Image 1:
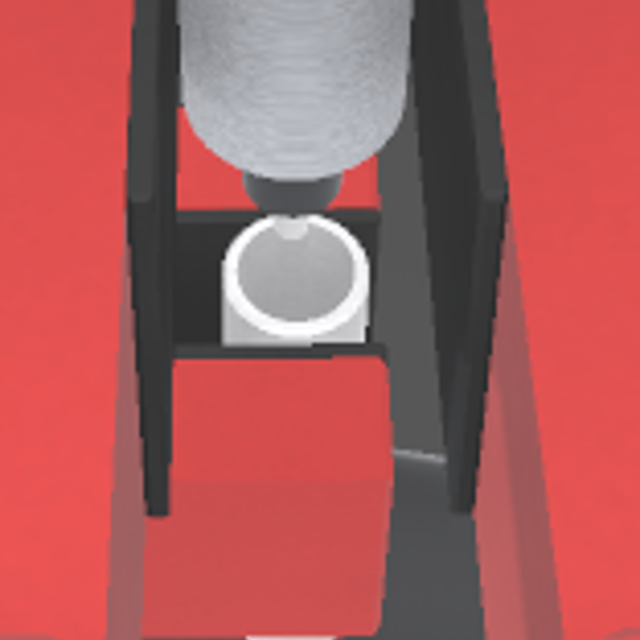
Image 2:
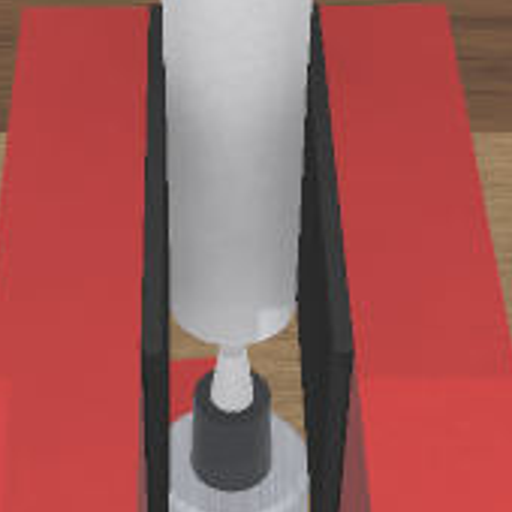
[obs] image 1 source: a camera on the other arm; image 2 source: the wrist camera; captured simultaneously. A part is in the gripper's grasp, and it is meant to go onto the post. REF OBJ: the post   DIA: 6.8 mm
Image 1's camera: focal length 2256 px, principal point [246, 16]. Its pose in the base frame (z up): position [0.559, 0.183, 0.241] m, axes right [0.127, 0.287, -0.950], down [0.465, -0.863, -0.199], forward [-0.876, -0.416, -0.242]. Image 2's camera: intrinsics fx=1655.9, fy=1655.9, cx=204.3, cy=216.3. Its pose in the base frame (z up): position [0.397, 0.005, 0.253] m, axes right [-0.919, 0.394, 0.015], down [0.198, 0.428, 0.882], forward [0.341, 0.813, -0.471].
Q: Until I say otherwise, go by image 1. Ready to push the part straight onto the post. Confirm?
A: Yes. It's lined up and straight, so slide it straight on.
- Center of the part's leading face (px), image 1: [296, 270]
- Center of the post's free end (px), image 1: [291, 226]
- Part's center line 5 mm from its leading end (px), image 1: [295, 312]
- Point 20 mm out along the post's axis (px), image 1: [288, 390]
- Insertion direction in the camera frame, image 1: [-0.01, -0.64, -0.77]
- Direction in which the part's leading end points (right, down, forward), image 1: [-0.01, -0.64, -0.77]
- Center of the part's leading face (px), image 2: [232, 301]
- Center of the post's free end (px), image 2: [232, 349]
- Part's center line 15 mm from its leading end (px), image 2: [234, 150]
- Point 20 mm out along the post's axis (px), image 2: [235, 152]
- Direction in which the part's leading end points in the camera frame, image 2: [0.00, 0.73, 0.69]
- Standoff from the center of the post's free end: 5 mm
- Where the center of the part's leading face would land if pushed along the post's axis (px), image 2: [232, 345]
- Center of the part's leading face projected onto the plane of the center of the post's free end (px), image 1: [296, 227]
